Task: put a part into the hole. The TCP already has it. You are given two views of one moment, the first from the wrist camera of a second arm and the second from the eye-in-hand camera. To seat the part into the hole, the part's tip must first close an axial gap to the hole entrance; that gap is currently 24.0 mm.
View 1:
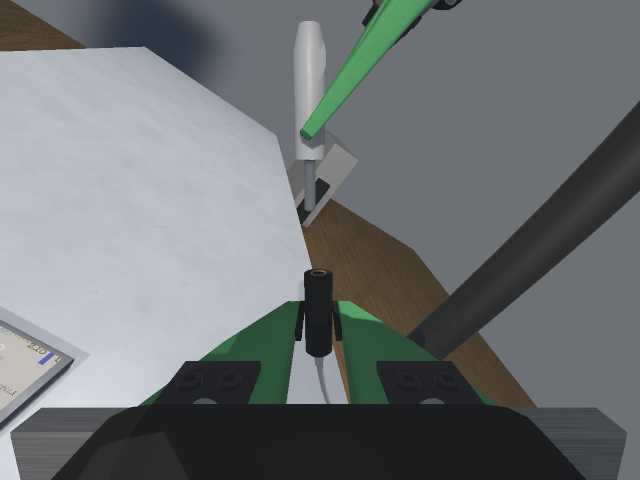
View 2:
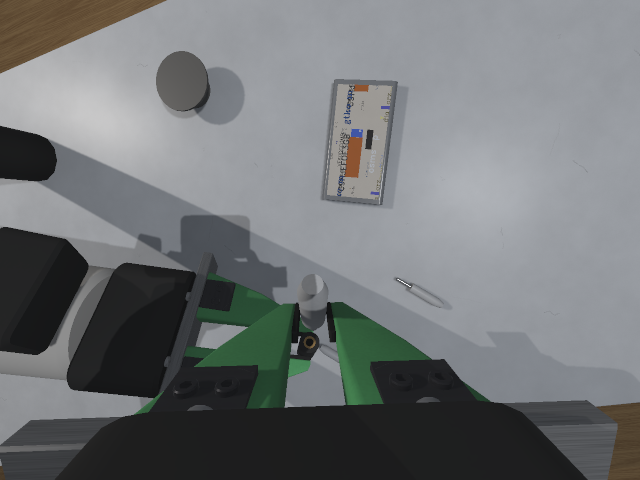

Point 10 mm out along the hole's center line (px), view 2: (311, 338)
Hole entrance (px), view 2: (309, 342)
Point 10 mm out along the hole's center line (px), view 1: (318, 247)
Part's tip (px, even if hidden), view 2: (313, 326)
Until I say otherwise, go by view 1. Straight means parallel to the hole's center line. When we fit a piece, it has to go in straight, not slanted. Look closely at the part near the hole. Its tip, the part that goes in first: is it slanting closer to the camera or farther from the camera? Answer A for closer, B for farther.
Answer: B
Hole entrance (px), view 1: (318, 272)
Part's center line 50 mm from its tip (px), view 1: (309, 51)
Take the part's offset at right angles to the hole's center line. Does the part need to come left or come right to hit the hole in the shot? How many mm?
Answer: Right, 2.8 mm
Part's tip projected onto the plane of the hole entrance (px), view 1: (310, 273)
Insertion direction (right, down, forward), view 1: [0.01, 0.97, 0.23]
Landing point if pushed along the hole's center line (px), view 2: (309, 336)
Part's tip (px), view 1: (310, 210)
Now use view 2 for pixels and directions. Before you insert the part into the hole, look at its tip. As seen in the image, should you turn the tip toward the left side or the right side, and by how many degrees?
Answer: The left side, 5 degrees
